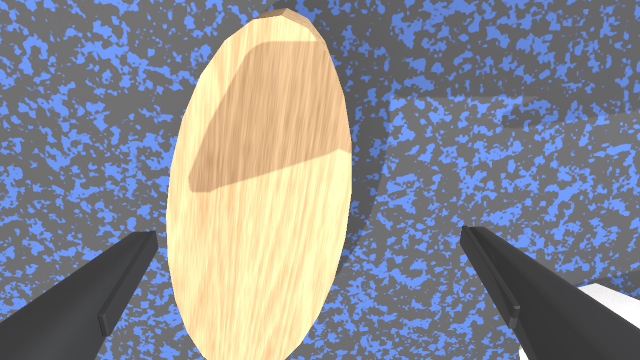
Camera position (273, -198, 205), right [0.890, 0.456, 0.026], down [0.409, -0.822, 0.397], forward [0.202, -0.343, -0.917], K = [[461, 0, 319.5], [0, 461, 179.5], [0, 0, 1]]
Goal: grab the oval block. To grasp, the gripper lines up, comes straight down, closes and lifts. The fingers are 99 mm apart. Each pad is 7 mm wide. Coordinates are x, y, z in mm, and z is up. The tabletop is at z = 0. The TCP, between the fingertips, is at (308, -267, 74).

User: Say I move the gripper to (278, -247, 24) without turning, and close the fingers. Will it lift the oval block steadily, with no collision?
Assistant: Yes.

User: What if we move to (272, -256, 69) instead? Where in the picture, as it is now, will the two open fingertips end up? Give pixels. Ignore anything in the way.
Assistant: (64, 160) and (380, 157)

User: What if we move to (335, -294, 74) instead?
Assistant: (205, 327) and (480, 321)

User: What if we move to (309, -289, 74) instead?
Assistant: (138, 291) and (426, 286)

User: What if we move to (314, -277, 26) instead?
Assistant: (197, 206) and (427, 203)
